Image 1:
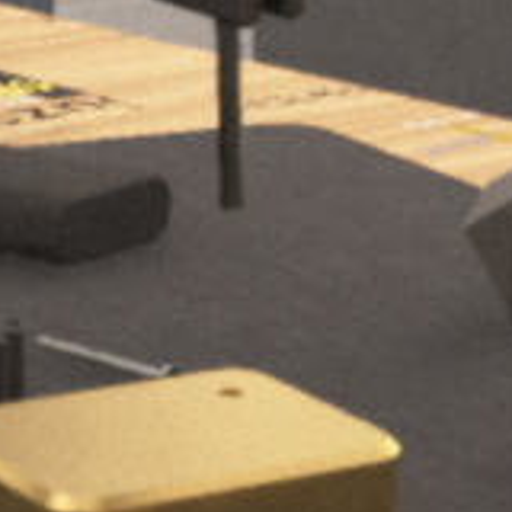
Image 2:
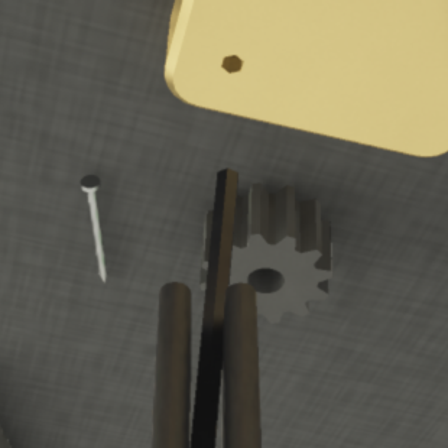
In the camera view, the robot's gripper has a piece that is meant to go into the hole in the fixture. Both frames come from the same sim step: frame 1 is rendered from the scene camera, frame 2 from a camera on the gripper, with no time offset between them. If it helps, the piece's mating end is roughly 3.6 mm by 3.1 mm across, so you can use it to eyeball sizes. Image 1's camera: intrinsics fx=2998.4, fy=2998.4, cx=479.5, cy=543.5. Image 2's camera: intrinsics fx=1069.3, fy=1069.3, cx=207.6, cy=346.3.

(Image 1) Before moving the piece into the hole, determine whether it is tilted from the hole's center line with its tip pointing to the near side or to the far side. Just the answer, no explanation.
near side
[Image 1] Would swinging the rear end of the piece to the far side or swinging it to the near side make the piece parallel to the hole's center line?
near side
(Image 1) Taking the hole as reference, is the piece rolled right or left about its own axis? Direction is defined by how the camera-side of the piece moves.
right
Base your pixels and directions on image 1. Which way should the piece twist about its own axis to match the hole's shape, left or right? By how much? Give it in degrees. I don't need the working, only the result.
left, 16 deg
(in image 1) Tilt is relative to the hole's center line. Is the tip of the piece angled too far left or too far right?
Too far right
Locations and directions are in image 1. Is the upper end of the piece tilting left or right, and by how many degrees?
Left, 3 degrees
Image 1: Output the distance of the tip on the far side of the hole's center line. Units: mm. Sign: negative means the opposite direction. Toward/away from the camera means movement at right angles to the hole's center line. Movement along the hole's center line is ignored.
+0.3
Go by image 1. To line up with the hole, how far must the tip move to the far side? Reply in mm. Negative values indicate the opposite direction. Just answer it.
-0.3
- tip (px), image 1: [232, 208]
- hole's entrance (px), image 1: [230, 392]
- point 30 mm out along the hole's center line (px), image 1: [235, 182]
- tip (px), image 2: [227, 175]
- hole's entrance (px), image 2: [232, 64]
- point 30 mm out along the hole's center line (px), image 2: [227, 190]
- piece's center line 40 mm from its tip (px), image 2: [206, 407]
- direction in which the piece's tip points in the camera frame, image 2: [0.08, -0.84, 0.54]
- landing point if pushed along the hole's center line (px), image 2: [232, 66]
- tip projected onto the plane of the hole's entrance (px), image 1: [227, 392]
